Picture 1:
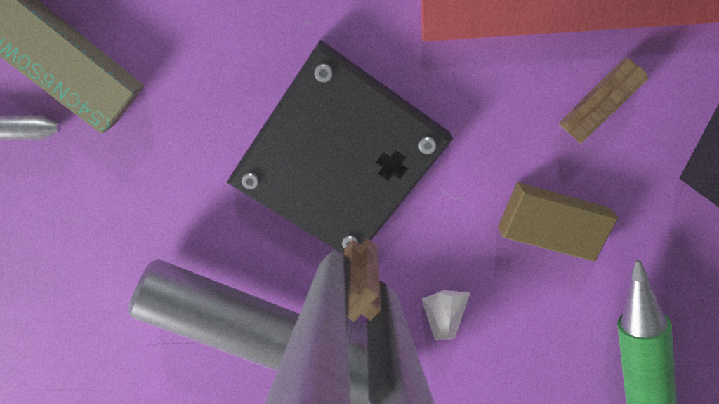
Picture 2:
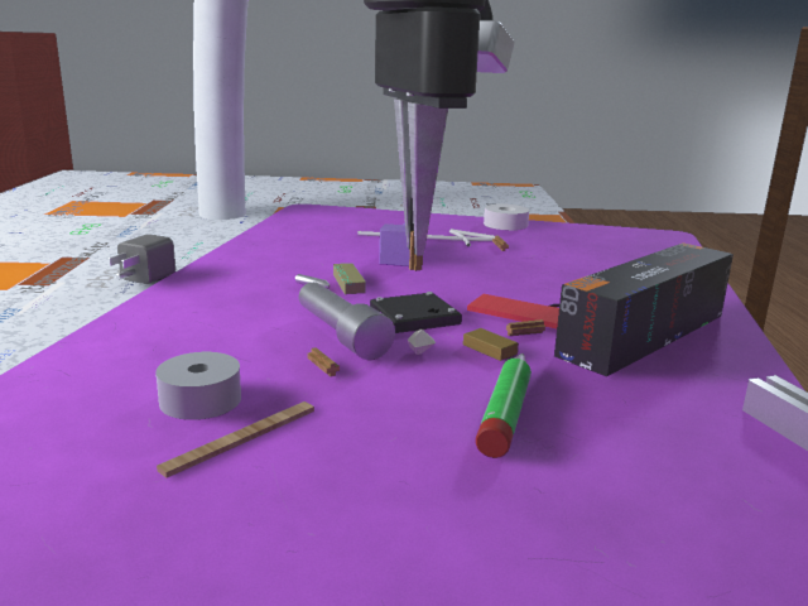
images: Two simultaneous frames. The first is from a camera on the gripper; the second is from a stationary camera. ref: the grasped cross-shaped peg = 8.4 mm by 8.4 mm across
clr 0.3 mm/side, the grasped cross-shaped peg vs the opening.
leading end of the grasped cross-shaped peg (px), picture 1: (361, 252)
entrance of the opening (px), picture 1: (392, 165)
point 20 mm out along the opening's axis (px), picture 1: (396, 192)
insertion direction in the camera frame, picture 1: [0.00, -0.41, 0.91]
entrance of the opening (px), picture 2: (434, 310)
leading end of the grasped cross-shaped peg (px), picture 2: (415, 269)
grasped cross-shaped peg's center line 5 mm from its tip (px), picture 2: (416, 262)
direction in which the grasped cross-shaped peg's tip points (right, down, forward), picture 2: [-0.05, 0.96, 0.29]
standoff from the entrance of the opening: 31.0 mm
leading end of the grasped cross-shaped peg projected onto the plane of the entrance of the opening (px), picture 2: (414, 313)
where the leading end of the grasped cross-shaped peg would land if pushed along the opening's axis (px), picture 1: (361, 202)
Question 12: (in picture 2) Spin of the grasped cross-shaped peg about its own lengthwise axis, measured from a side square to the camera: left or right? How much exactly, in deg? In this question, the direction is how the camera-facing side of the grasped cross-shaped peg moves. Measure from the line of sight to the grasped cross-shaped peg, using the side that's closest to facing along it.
Can't tell exactly from this view: probably between 5° right and 52° right. I'd look again from closer, or from another side.
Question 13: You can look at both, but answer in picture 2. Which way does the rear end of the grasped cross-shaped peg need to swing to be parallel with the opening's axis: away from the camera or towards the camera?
towards
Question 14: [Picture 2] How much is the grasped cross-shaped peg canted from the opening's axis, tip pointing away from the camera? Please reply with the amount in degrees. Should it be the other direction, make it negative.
-3
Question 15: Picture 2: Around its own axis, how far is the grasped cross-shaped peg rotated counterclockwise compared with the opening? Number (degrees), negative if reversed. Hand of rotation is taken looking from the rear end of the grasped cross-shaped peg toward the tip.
-4
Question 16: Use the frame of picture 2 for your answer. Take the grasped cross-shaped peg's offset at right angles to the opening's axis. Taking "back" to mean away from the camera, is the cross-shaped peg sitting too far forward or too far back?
too far forward
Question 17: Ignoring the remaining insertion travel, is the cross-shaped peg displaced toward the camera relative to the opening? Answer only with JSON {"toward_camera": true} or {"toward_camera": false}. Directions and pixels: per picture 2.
{"toward_camera": true}
